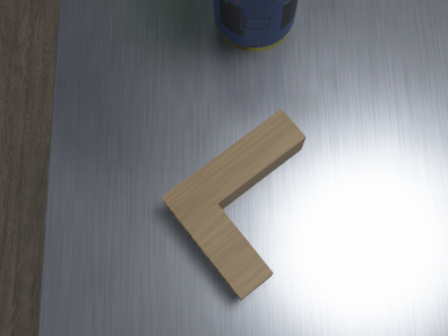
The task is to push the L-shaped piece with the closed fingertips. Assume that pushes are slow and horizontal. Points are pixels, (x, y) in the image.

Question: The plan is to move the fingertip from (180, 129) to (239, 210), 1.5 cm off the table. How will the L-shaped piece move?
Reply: It slides along with almost no turn.
